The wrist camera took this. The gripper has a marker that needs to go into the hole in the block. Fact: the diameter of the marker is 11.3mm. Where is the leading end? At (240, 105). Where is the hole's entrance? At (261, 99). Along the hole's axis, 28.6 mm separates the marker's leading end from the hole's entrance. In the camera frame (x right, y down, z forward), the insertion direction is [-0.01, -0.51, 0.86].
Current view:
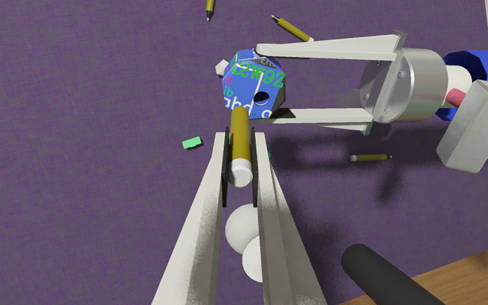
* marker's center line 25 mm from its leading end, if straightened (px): (240, 120)
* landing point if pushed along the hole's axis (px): (240, 92)
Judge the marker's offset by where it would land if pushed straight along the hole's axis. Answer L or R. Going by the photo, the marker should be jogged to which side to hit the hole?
R
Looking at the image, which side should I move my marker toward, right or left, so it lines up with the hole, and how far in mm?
Right, 16.1 mm
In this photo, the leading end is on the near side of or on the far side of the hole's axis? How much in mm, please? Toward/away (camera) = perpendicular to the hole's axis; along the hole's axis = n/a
near side, 7.8 mm
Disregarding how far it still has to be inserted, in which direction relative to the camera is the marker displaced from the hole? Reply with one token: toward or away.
toward
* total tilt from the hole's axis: 0 degrees
